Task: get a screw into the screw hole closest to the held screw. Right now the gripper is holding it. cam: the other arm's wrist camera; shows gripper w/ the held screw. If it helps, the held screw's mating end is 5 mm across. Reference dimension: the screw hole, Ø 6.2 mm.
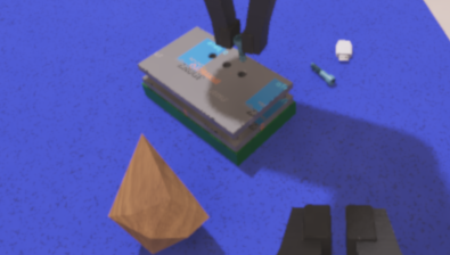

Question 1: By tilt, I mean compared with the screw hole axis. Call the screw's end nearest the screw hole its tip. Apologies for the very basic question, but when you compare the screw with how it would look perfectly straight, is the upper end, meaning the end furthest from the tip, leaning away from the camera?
No
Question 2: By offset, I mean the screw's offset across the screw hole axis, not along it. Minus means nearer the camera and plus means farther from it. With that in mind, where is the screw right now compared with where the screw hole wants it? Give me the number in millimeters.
+3.9 mm
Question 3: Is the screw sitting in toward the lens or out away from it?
out
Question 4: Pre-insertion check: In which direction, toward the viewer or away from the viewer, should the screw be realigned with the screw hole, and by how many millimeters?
Toward the viewer, 3.9 mm
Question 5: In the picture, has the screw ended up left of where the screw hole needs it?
No
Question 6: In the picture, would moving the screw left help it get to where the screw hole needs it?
Yes
